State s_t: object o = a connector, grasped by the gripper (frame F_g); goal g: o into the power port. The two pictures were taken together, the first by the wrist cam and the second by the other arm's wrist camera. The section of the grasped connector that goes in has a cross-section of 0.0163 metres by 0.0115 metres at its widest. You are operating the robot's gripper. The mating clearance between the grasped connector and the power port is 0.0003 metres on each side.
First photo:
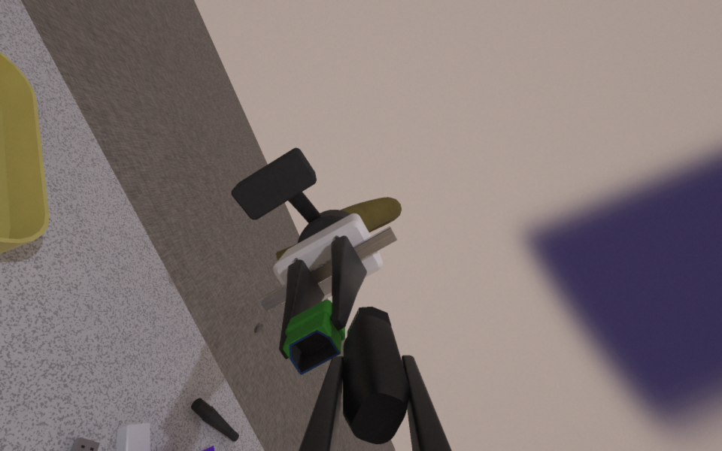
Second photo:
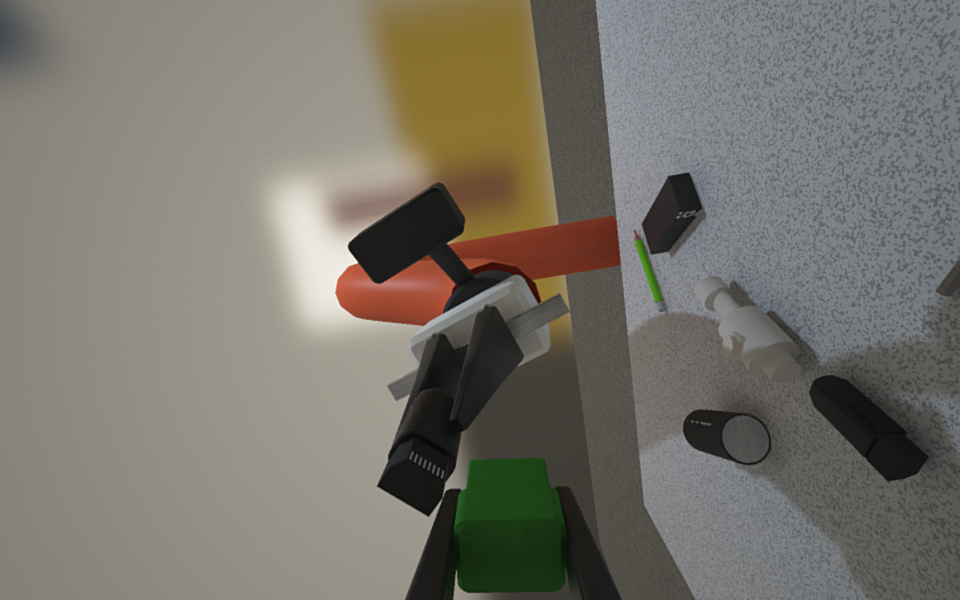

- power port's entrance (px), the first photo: (311, 350)
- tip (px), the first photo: (365, 324)
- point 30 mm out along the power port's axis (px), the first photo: (300, 405)
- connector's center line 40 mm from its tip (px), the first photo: (375, 397)
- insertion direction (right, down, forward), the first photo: [-0.06, -0.17, 0.98]
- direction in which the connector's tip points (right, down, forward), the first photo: [-0.08, -0.19, 0.98]
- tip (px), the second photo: (414, 486)
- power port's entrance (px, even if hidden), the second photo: (507, 483)
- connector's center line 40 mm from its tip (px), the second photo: (436, 415)
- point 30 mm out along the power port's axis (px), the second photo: (505, 423)
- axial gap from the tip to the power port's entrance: 0.6 mm
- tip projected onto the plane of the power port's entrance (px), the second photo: (413, 488)
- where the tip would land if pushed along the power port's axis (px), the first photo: (365, 323)
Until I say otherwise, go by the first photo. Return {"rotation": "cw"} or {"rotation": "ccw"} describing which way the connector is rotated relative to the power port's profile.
{"rotation": "ccw"}
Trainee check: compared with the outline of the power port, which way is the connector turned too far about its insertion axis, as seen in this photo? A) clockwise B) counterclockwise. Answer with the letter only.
B
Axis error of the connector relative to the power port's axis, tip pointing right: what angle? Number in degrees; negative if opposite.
-1
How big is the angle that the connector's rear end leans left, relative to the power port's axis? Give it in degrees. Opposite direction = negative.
-1
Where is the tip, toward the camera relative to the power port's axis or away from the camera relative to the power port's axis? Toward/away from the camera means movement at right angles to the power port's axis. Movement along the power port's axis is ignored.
toward
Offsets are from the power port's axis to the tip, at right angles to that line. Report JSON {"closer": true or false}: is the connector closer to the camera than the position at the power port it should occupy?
{"closer": true}
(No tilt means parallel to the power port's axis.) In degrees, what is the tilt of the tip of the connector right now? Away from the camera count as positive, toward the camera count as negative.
-2°
